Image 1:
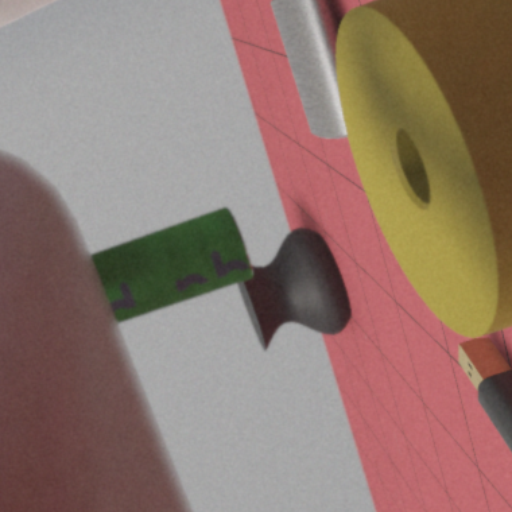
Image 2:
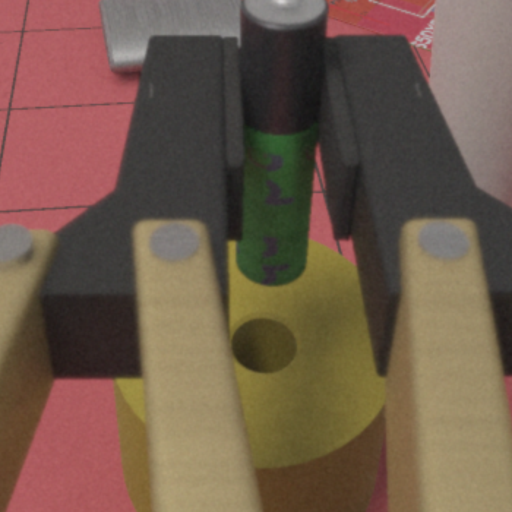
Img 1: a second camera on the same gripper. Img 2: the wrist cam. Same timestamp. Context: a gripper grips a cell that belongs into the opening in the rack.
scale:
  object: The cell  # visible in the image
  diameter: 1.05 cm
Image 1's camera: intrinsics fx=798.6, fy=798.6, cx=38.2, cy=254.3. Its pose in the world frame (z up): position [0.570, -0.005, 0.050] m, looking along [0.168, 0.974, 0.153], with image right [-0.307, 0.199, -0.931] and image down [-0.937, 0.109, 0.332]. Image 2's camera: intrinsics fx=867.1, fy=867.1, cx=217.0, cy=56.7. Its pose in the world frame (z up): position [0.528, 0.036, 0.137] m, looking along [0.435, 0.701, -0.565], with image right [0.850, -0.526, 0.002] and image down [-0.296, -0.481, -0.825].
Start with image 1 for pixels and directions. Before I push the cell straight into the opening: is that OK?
No. Shift the cell 2 mm toward the top of the picture and 4 mm further from the camera. Then guide it straight in.
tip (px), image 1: (241, 241)
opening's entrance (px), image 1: (409, 167)
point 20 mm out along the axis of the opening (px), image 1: (267, 216)
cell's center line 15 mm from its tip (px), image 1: (137, 277)
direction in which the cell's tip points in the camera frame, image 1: [0.93, -0.33, -0.15]
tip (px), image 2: (271, 260)
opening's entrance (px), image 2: (264, 342)
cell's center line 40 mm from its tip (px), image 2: (283, 31)
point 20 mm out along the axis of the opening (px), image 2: (268, 259)
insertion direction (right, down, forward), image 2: [0.00, 0.83, 0.56]
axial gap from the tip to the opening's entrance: 25 mm
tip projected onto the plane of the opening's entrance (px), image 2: (265, 366)
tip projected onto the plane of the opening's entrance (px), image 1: (424, 178)
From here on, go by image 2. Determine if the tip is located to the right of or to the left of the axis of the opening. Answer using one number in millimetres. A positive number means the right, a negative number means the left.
0
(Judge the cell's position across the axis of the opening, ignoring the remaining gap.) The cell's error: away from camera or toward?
Toward the camera.
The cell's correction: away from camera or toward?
Away from the camera.
